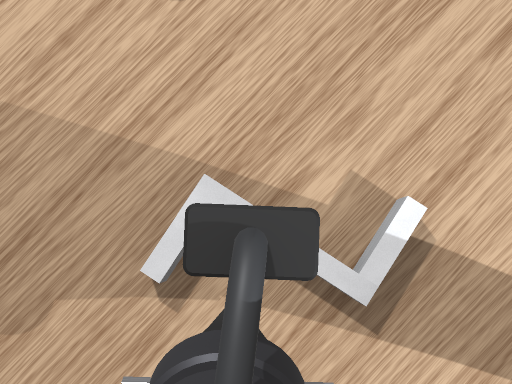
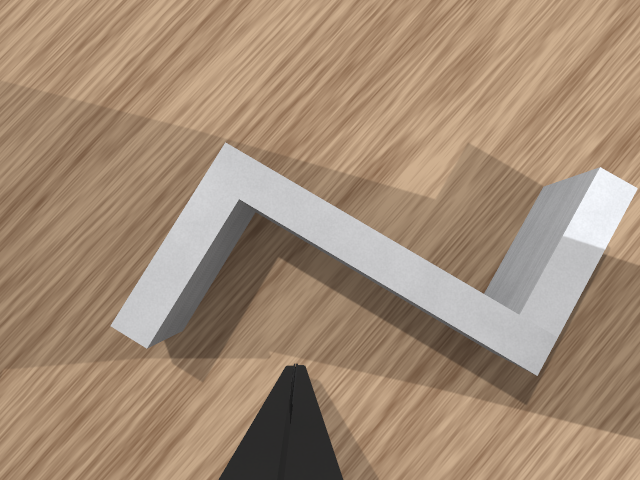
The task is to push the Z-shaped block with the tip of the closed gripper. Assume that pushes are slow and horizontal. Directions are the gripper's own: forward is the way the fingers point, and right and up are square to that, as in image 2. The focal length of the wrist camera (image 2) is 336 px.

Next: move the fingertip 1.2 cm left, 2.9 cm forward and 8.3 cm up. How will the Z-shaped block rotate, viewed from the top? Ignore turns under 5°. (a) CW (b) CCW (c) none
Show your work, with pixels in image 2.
The push goes from (296, 372) to (265, 154).
In image 2, it goes mostly up.
The center of mass is at (371, 257).
The push's line passes left of the center of mass.
Pushing up, left of the center of mass, turns it clockwise.
Answer: a

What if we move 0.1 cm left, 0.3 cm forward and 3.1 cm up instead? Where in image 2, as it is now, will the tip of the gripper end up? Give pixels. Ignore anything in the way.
(292, 297)
